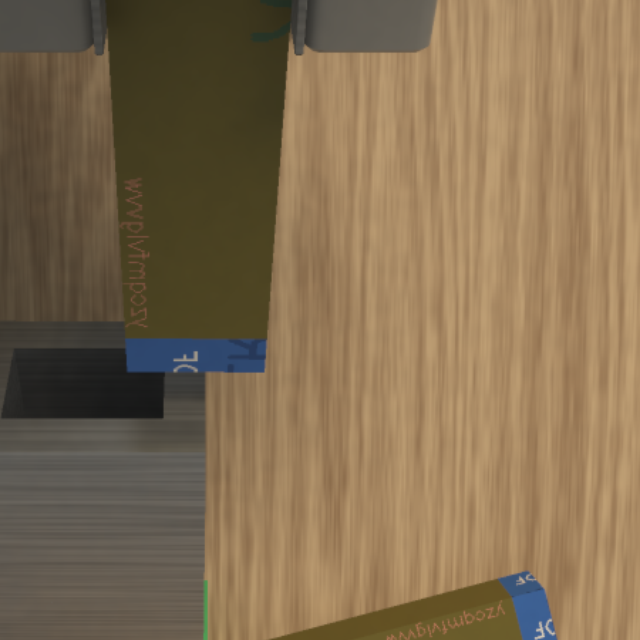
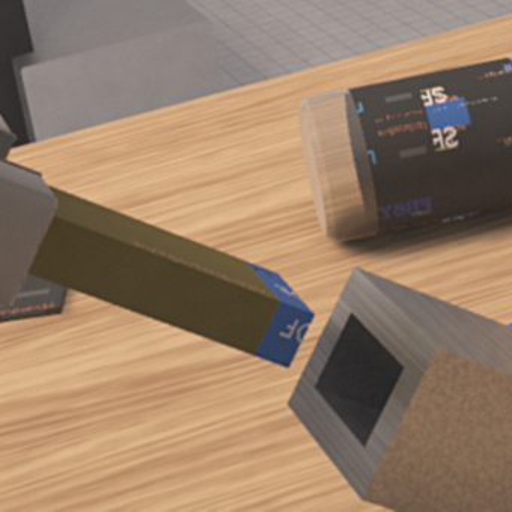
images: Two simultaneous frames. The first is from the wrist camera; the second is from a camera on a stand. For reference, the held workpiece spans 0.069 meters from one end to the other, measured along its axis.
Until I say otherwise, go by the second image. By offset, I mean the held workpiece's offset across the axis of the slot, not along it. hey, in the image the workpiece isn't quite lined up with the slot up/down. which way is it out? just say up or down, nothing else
up
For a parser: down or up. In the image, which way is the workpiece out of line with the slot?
up
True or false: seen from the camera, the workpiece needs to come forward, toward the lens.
True
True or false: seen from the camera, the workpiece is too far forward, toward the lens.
False
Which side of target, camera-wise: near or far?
Far.
